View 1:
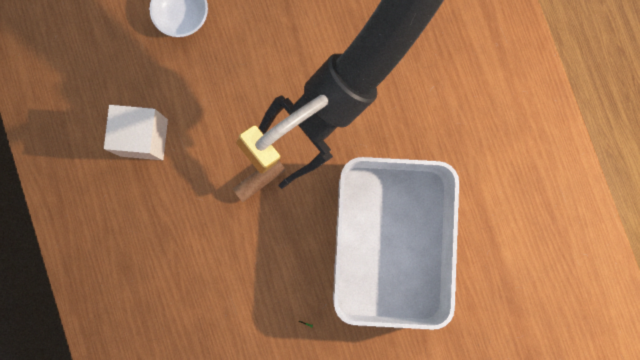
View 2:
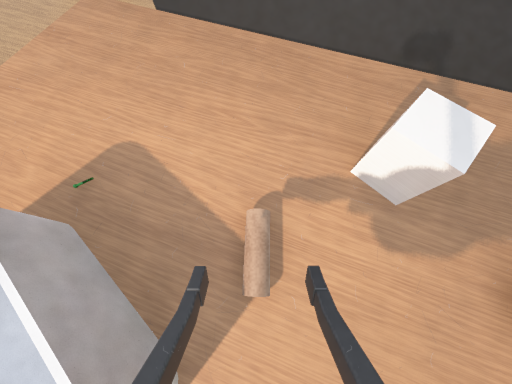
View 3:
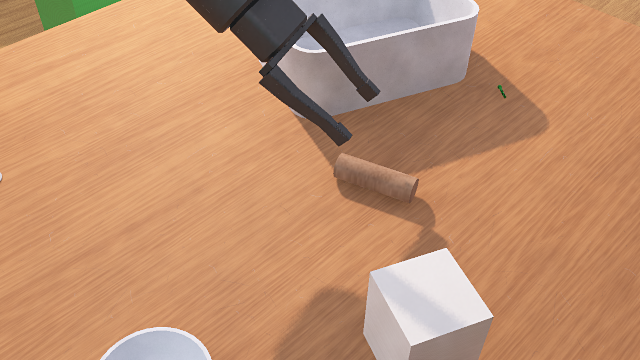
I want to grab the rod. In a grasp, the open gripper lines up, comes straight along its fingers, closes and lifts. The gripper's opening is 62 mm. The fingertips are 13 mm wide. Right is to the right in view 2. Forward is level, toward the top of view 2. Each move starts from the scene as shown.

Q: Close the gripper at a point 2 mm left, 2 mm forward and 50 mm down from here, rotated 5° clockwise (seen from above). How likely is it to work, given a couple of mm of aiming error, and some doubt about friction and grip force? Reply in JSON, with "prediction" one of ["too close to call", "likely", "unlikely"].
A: {"prediction": "unlikely"}

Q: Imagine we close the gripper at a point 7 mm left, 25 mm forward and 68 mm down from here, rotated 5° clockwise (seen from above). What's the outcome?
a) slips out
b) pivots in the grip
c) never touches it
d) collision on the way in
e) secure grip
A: e

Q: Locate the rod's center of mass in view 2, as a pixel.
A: (257, 250)

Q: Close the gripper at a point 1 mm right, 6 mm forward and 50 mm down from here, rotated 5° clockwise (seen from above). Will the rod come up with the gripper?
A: No.

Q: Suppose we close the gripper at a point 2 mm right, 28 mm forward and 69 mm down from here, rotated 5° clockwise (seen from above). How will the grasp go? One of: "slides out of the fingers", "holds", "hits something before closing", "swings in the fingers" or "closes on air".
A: holds

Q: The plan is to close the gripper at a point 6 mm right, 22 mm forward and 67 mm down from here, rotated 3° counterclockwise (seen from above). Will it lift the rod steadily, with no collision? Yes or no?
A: Yes

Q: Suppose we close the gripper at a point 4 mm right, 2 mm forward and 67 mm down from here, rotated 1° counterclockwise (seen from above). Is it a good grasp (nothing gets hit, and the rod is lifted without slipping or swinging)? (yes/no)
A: yes

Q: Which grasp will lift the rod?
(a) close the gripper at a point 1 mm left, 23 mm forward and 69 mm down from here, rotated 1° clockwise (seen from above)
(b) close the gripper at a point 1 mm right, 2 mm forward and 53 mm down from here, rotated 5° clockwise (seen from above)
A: (a)

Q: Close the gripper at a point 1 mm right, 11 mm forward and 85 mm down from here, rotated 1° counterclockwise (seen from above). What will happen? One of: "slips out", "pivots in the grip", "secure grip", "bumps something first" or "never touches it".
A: bumps something first

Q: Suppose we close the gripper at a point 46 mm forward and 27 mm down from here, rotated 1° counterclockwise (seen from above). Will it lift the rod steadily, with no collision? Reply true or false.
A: false

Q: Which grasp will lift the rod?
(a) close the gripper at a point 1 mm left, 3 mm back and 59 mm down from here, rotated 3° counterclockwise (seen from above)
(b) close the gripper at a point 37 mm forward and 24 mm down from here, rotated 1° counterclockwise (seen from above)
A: (a)

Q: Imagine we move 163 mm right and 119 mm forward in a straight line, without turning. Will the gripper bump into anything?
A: Yes.
